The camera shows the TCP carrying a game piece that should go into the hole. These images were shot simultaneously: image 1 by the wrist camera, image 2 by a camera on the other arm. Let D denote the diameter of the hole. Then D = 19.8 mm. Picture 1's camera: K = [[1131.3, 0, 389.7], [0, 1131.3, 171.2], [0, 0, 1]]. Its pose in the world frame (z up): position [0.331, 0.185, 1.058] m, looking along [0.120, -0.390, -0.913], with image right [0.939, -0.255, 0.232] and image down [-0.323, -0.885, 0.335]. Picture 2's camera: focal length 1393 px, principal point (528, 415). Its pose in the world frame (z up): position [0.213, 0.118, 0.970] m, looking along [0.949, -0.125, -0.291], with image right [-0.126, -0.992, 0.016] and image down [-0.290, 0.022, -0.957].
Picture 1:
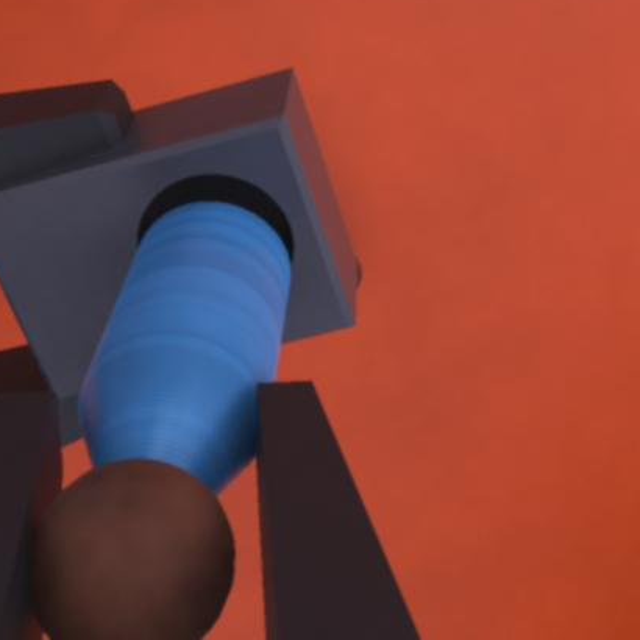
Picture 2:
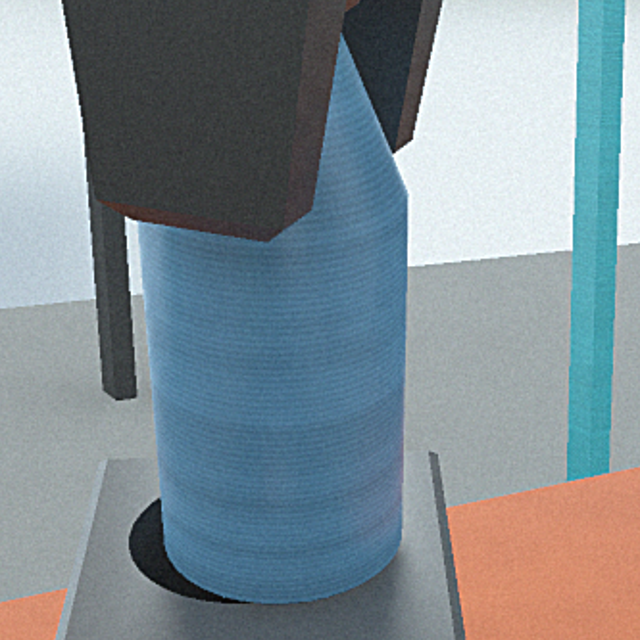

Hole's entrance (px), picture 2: (249, 531)
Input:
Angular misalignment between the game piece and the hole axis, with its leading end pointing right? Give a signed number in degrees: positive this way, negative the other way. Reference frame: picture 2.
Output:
0
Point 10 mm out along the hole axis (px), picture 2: (244, 429)
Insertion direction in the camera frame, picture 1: [-0.02, -0.40, 0.91]
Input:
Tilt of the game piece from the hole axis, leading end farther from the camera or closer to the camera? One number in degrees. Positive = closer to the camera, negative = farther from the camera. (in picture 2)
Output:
-1
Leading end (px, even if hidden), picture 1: (214, 268)
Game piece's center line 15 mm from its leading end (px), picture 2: (280, 379)
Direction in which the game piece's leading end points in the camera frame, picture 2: [-0.06, 0.86, 0.51]
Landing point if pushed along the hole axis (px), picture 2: (285, 538)
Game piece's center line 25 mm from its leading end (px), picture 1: (182, 384)
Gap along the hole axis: 0 mm
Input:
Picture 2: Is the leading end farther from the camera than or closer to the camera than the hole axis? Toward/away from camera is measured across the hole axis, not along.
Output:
Closer
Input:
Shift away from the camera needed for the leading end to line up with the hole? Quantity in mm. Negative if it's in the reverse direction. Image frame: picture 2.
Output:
1
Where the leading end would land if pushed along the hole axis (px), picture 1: (214, 267)
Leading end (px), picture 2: (285, 535)
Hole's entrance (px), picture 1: (215, 245)
